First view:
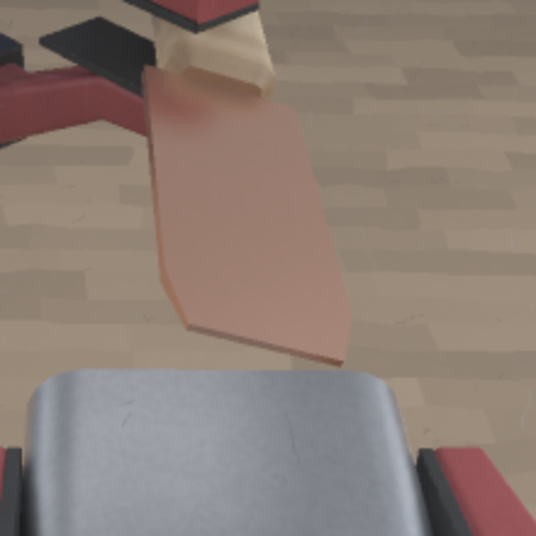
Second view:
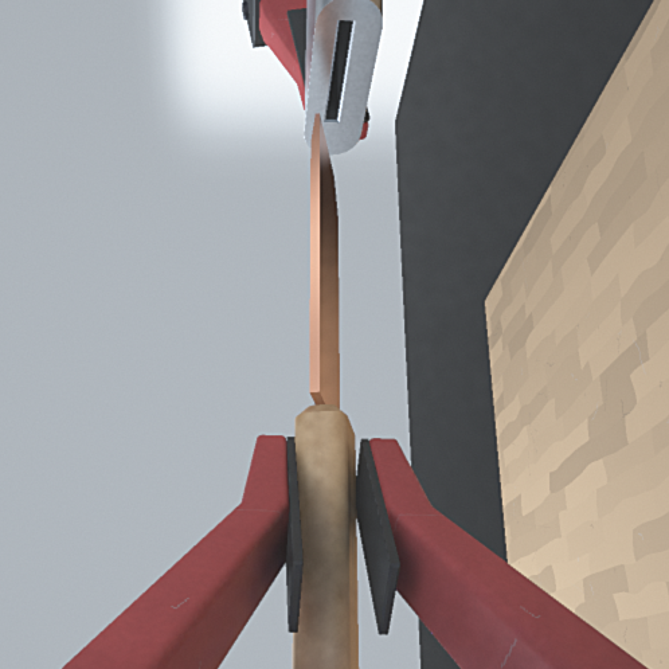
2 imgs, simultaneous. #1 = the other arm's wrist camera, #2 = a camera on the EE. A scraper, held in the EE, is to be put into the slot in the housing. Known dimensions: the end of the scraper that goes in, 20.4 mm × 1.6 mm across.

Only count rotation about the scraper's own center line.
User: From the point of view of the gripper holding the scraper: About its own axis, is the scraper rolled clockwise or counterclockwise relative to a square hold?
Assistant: Counterclockwise
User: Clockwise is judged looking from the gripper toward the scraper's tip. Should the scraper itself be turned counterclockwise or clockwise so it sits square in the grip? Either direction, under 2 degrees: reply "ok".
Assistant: Clockwise
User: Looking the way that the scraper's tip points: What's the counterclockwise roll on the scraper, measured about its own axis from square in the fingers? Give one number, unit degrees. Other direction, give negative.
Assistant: 16
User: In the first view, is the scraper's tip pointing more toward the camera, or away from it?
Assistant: Toward
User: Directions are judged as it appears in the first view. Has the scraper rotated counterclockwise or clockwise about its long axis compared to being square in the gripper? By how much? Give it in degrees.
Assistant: 16 degrees clockwise
